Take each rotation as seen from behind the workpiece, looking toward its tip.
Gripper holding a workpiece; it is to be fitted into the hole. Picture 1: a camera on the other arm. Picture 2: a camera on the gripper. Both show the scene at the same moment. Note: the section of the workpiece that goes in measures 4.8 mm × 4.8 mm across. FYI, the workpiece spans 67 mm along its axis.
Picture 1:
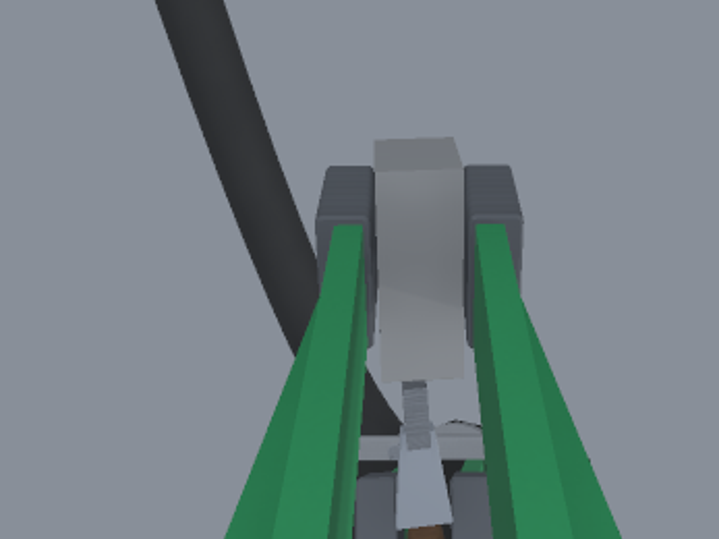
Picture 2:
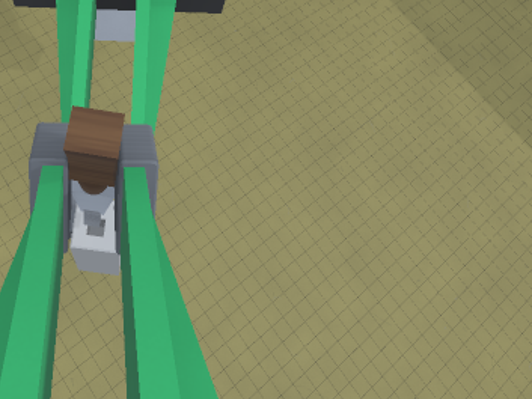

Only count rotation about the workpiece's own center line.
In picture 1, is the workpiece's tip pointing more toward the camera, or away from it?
Toward
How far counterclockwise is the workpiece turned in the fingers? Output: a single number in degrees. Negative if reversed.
-9
